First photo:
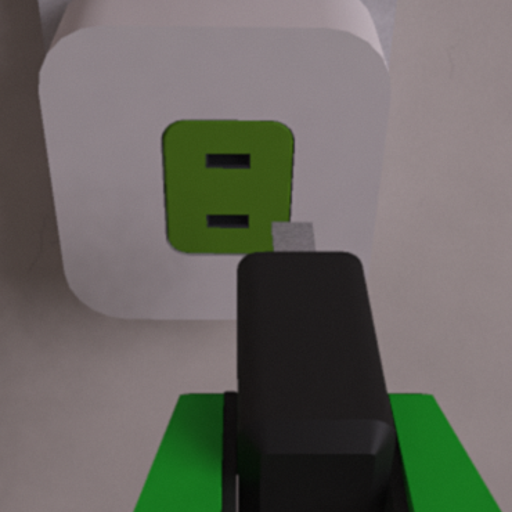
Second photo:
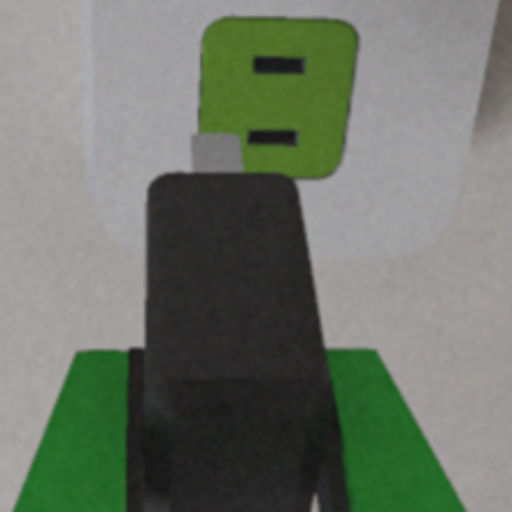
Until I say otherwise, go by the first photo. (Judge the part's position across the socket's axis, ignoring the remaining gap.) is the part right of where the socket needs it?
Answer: yes
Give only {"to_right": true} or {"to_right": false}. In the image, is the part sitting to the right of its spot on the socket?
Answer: {"to_right": true}
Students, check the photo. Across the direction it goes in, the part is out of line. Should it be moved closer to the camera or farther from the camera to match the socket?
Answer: Closer
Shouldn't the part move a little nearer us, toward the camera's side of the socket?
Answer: Yes
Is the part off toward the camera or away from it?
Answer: away
